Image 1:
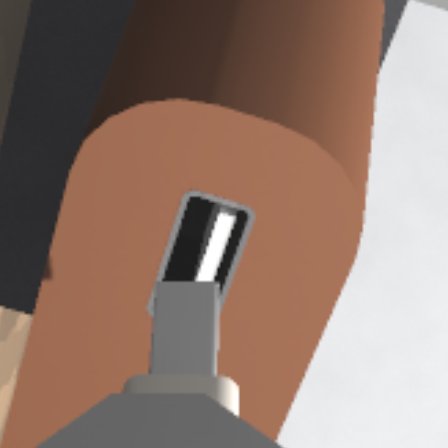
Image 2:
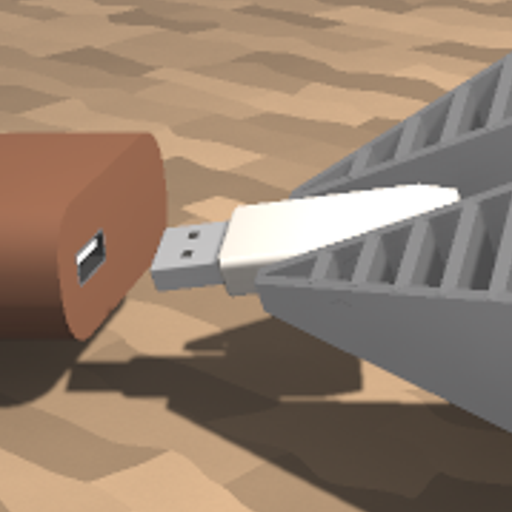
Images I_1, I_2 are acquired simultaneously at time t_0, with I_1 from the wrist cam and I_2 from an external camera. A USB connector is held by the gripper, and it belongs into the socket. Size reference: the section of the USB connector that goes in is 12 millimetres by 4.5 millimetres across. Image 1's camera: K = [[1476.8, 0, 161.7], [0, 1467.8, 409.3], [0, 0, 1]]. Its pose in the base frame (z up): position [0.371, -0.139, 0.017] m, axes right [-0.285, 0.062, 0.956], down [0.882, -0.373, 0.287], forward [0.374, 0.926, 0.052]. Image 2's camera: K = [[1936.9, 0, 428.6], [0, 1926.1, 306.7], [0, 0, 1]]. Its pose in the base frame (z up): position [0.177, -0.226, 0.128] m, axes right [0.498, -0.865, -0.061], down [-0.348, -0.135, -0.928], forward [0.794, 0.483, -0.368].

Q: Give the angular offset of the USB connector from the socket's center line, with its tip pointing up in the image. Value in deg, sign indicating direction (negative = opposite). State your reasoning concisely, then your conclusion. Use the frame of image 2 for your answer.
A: Tip at (160, 259)
30 mm back along its center line: (339, 238)
If it were straight, that would be at (342, 260)
The difference has a component of 22.0 px up in the image
At about 6.28 px/mm, that's 22.0 / 6.28 = 3.5 mm
Its tail end leans asin(3.5 / 30) = 7° that way, so its tip points down in the image
=> -7
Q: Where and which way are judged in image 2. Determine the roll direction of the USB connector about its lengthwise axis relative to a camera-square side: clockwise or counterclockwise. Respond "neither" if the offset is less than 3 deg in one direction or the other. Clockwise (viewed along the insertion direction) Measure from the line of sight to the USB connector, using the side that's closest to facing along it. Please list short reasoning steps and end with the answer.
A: Across its tip, its midline runs from (156, 248) to (164, 271)
Square to the camera, that would run from (159, 246) to (162, 273)
So it's rolled about 33° counterclockwise
=> counterclockwise
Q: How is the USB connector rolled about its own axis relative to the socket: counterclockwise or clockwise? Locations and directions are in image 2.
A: counterclockwise
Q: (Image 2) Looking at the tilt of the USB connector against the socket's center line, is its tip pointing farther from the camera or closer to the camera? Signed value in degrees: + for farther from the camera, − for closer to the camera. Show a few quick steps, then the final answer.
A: If it were straight, the USB connector would be seen about 72° from end-on
It's seen about 70° from end-on
Its tail end leans 72 - 70 = 2° closer to the camera, so its tip points farther from the camera
=> 2
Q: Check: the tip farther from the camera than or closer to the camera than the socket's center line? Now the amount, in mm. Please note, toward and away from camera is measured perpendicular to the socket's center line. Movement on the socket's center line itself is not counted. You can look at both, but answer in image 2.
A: 2.0 mm closer
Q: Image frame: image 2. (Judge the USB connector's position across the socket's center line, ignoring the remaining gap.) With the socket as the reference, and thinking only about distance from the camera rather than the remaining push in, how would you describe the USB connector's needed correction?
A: Further from the camera
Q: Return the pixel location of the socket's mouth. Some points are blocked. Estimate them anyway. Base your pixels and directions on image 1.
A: (199, 264)
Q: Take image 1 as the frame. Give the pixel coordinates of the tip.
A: (187, 342)
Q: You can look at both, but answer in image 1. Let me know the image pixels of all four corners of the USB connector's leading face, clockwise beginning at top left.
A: (155, 278), (219, 279), (216, 402), (157, 400)
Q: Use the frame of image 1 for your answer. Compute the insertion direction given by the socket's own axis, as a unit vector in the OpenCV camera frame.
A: [0.16, -0.65, 0.74]
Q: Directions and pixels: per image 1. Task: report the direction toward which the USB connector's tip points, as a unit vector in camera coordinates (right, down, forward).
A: [0.05, -0.69, 0.72]
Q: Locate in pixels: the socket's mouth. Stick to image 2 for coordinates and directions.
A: (91, 257)
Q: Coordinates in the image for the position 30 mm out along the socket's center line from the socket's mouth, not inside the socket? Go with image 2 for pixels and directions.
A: (268, 257)
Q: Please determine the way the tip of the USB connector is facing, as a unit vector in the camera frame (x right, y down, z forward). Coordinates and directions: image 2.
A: [-0.97, 0.11, 0.21]
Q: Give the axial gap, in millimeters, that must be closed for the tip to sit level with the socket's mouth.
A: 12.6 mm
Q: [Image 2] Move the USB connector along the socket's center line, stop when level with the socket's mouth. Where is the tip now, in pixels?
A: (86, 259)
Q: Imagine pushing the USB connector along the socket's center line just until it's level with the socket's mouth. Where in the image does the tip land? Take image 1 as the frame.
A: (209, 245)
